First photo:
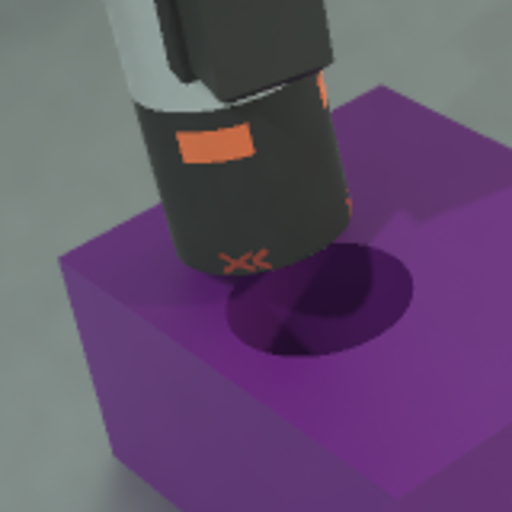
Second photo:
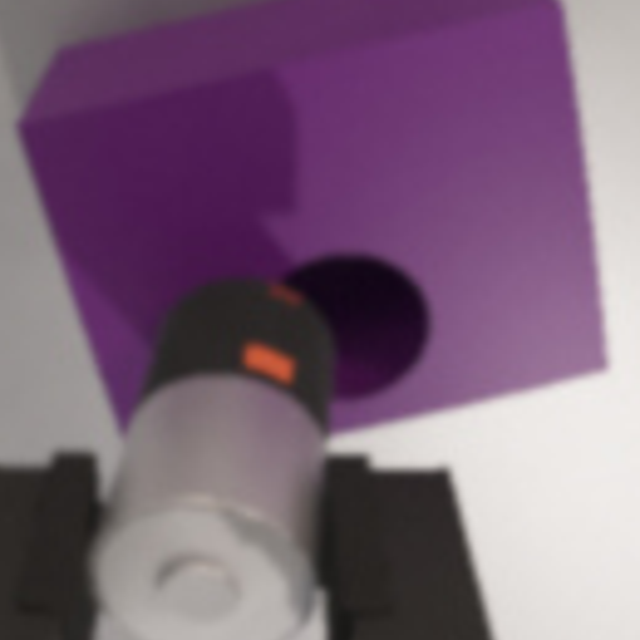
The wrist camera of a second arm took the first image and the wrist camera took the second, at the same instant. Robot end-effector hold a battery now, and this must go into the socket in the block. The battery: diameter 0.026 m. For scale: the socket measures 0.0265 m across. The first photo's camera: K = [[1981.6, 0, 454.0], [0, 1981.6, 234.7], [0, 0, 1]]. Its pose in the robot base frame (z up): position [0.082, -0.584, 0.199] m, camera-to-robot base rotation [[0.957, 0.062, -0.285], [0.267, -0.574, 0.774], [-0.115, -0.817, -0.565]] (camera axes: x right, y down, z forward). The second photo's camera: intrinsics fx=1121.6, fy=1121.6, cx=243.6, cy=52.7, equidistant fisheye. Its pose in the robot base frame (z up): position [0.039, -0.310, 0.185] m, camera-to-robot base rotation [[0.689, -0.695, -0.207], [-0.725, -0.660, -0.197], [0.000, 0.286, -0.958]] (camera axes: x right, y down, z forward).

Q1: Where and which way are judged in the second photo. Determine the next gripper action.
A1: Swing the battery's back end 6° to the right, pivoting on its leading end. Shift the battery 15 mm to the right. Then slide it straight in.
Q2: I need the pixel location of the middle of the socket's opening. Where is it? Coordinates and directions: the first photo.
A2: x=319, y=297
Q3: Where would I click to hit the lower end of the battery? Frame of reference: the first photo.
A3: x=264, y=228
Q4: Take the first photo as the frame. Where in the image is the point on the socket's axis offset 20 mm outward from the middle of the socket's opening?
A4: x=296, y=177
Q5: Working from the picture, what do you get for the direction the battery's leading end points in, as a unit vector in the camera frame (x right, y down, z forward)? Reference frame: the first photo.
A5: [0.17, 0.85, 0.49]
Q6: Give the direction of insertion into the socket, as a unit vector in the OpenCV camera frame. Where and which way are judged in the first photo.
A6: [0.12, 0.82, 0.57]
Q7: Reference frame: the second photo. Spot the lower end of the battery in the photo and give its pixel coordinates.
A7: x=245, y=352
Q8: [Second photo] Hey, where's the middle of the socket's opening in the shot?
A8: x=344, y=330
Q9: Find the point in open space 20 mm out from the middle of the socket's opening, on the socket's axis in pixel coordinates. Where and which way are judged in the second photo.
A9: x=356, y=404
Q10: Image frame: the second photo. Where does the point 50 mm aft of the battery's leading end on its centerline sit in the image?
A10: x=200, y=588
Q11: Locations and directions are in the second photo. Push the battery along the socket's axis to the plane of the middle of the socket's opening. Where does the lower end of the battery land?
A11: x=245, y=338
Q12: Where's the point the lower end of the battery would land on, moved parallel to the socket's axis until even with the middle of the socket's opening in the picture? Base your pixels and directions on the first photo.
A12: x=268, y=251
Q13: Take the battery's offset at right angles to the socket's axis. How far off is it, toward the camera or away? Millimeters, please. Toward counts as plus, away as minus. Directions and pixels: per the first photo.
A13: -14 mm
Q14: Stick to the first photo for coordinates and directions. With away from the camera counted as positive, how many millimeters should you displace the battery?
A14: -14 mm
